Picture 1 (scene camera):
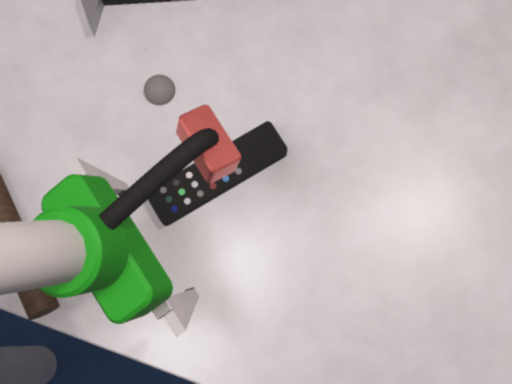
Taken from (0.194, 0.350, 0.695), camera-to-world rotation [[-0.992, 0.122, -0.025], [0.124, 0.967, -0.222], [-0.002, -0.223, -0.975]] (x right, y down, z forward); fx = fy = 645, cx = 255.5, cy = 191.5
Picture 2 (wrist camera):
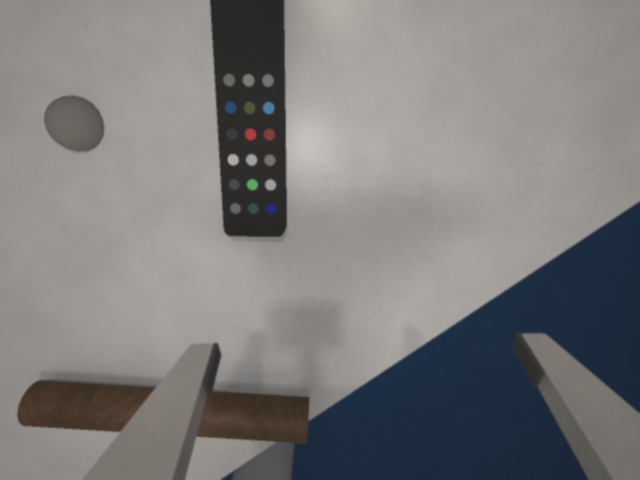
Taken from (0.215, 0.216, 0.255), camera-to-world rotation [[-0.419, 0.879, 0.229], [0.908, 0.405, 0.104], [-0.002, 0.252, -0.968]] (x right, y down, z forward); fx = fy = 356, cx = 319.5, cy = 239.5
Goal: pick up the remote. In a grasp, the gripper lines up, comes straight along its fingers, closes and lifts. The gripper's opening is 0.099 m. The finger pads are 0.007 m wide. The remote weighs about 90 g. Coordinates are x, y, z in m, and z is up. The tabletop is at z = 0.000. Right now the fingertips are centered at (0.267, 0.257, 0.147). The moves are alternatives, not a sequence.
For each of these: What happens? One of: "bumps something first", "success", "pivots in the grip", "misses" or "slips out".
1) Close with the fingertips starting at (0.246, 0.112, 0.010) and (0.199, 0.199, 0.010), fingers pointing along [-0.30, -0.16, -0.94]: success
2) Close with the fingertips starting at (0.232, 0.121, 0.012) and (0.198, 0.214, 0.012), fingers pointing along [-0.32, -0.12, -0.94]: success
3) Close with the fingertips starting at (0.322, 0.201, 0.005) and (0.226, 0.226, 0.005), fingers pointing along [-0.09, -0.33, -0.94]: slips out
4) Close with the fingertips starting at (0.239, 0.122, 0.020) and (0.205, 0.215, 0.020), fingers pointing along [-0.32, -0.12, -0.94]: misses
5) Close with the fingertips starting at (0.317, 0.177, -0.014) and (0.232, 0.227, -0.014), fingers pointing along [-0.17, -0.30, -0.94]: bumps something first
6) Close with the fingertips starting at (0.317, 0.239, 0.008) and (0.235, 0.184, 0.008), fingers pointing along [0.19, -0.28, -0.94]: bumps something first
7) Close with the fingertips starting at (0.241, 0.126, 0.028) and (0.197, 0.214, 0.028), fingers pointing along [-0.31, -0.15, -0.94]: misses
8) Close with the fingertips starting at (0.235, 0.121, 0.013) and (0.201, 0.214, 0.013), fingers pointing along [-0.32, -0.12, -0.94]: success
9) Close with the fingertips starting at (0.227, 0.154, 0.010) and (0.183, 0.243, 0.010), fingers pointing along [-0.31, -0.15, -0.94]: bumps something first
